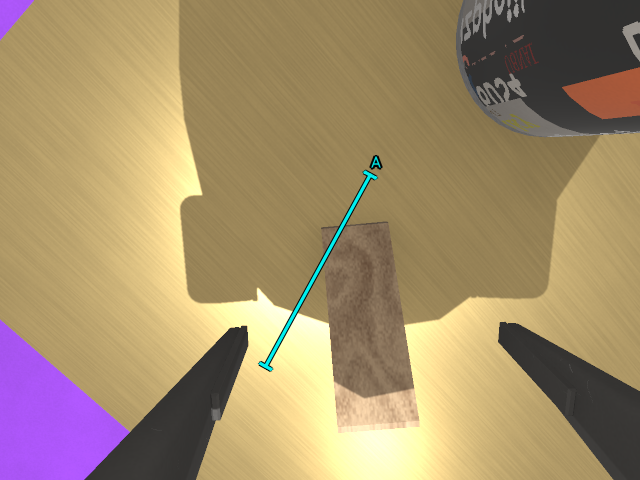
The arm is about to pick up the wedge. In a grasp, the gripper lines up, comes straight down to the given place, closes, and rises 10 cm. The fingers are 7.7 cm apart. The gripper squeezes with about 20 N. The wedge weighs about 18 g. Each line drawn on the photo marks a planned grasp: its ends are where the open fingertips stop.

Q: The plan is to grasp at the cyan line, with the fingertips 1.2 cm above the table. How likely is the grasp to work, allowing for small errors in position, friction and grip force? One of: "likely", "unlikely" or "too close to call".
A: unlikely
